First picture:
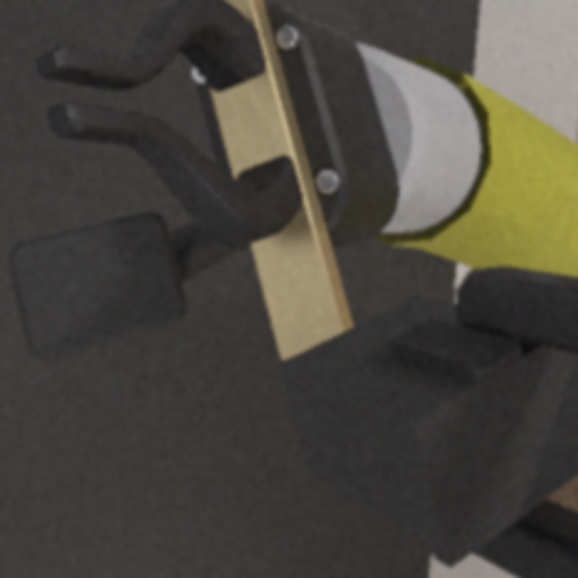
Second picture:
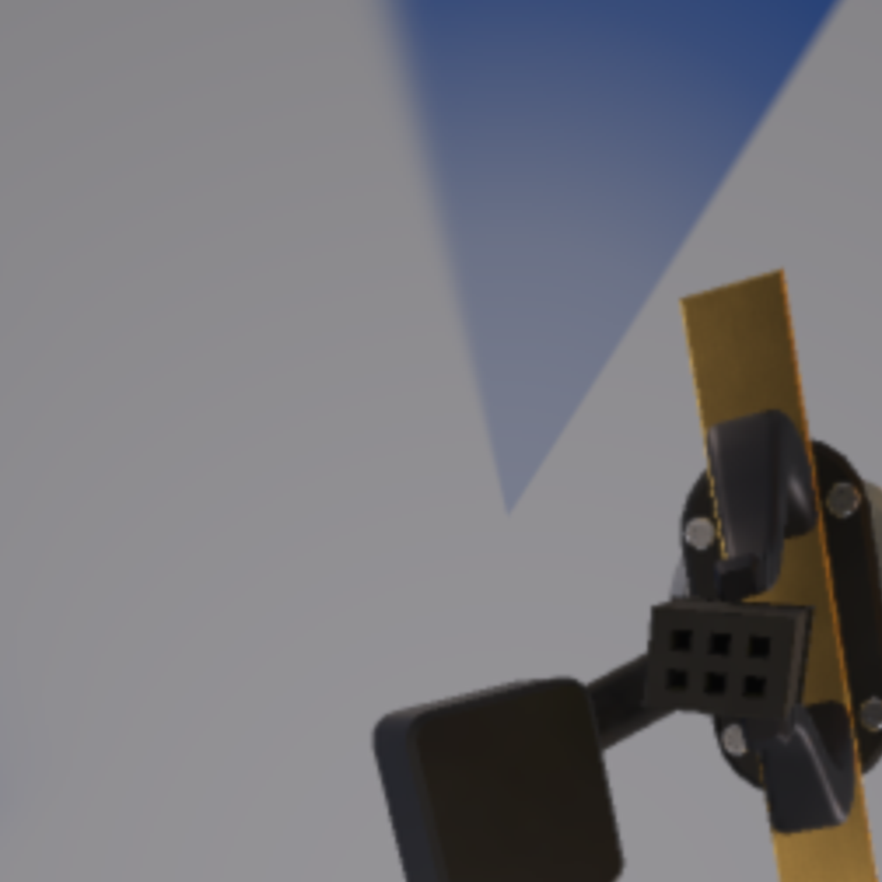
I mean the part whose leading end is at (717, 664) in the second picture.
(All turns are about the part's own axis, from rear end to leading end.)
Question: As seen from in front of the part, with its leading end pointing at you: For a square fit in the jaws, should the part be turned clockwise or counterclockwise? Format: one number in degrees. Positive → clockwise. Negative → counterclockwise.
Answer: -16.3
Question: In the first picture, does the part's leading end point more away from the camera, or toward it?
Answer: Away
